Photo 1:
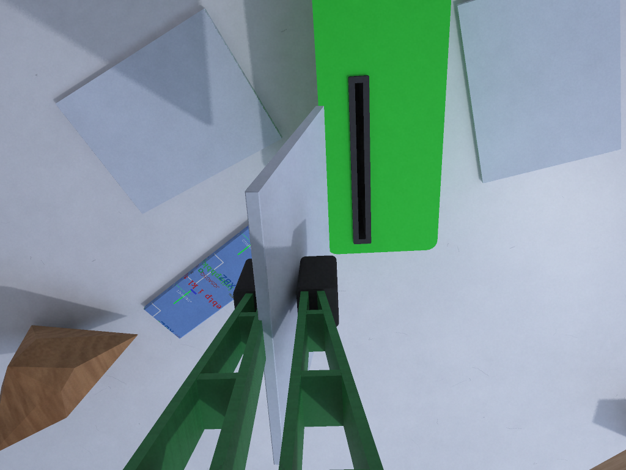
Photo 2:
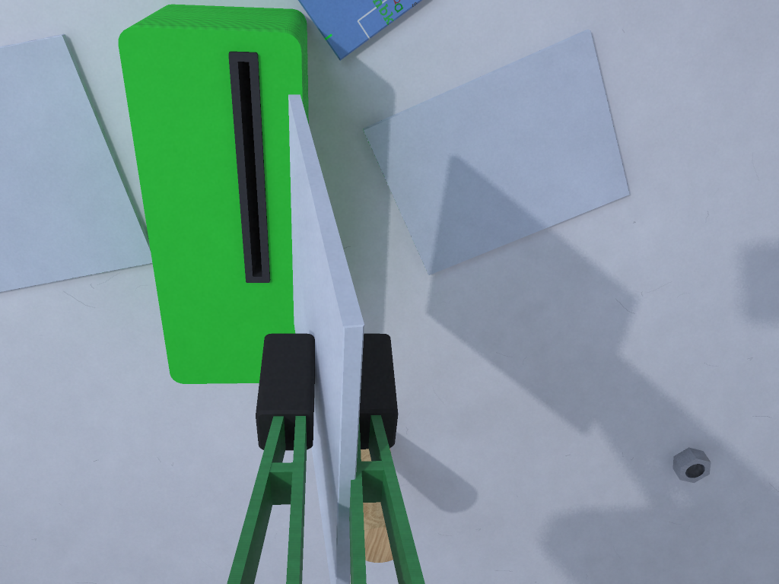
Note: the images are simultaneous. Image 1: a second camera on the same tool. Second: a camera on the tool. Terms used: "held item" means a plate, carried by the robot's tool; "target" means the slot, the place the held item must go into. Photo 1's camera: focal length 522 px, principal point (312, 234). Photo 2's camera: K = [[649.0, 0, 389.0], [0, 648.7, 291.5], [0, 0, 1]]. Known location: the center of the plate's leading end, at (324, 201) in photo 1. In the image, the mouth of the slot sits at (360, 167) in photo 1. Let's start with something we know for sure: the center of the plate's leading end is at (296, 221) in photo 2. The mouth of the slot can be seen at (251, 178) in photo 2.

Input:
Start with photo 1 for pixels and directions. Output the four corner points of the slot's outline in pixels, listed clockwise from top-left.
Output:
(354, 83), (362, 82), (365, 239), (358, 239)
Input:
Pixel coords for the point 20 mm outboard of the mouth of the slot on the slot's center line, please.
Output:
(363, 186)
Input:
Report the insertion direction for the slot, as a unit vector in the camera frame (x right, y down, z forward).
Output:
[0.02, -0.48, 0.88]
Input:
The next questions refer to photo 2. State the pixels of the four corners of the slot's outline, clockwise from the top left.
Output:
(237, 61), (249, 61), (262, 276), (252, 276)
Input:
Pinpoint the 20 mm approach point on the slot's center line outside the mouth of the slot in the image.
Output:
(243, 203)
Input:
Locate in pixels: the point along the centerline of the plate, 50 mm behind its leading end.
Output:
(318, 340)
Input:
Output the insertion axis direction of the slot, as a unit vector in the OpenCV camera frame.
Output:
[-0.08, -0.51, 0.86]
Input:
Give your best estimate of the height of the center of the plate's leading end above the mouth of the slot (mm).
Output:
31.6 mm
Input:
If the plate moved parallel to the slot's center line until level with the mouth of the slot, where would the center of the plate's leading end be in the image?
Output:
(301, 179)
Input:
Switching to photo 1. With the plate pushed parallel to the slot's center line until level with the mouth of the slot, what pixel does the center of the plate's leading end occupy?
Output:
(324, 169)
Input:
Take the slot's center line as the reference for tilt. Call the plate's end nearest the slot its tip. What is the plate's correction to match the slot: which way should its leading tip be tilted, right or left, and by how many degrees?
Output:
Left, 7 degrees
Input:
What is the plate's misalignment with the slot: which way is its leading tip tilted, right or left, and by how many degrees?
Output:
Right, 7 degrees
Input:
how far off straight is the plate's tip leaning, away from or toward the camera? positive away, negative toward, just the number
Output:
+5°
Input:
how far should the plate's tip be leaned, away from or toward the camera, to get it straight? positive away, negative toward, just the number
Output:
-5°
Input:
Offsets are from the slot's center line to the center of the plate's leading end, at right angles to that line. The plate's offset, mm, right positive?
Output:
-15.3 mm
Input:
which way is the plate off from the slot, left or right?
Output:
left
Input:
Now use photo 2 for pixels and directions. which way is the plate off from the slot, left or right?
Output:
right
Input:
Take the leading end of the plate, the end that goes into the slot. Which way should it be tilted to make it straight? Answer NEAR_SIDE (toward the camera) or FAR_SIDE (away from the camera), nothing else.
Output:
FAR_SIDE
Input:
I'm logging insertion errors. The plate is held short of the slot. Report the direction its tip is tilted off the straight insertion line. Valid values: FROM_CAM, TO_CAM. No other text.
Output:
TO_CAM
